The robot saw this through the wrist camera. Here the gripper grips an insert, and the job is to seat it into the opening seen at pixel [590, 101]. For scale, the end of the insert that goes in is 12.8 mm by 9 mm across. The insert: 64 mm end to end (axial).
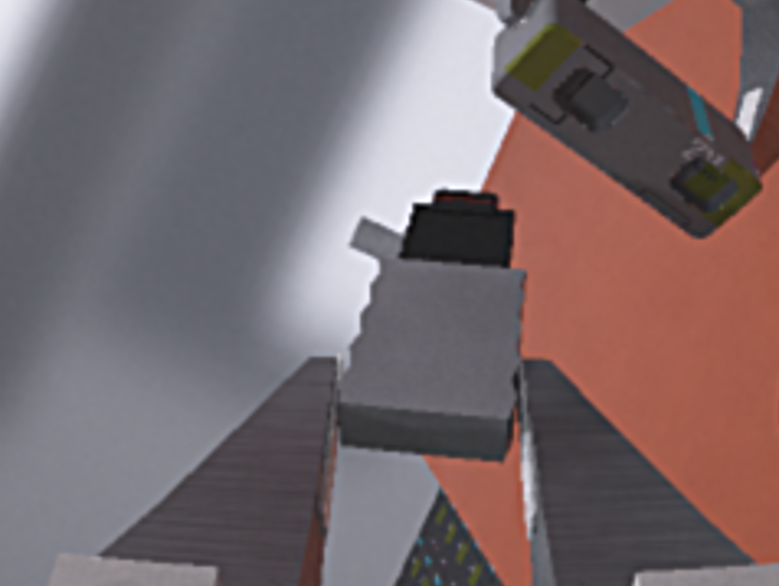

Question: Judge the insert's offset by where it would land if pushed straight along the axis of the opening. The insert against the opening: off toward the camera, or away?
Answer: away
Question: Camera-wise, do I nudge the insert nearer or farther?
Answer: nearer
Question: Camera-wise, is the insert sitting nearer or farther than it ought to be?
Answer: farther
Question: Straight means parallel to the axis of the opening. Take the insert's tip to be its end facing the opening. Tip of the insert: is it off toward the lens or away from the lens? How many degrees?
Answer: Away from the lens, 9.0°
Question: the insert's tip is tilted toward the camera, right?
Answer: no
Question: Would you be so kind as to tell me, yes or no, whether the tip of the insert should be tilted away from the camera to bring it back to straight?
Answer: No
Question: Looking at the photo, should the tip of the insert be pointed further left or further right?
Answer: It should be pointed further left.
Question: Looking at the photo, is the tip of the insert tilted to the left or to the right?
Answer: To the right.
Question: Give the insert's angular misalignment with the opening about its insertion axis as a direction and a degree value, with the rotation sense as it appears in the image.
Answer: anticlockwise 36.0 deg
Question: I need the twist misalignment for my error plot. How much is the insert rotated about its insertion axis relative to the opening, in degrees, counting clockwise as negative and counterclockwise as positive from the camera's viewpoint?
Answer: 36.0°
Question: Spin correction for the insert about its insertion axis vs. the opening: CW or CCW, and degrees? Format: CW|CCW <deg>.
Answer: CW 36.0
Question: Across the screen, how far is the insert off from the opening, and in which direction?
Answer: 25.1 mm to the left
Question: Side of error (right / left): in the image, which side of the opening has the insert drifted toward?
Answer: Left
